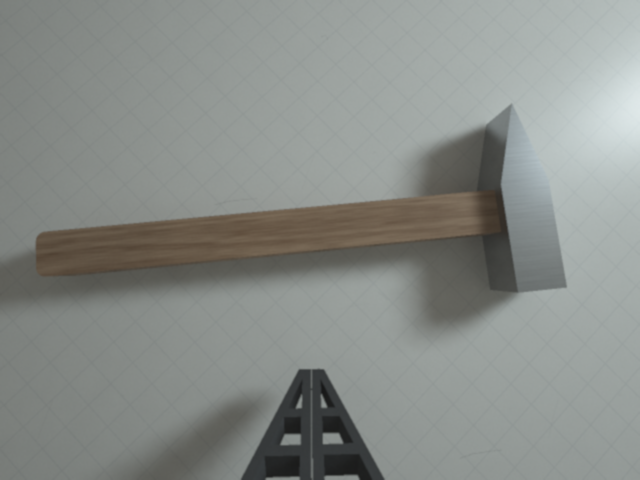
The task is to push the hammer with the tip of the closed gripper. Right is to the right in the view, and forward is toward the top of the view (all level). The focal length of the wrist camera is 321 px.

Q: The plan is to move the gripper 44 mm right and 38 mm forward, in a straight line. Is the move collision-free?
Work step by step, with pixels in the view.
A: Path of the gripper's tip: (311, 375) to (413, 282)
Height above the table: 13 mm to 13 mm
Nothing is in the way.
Answer: Yes
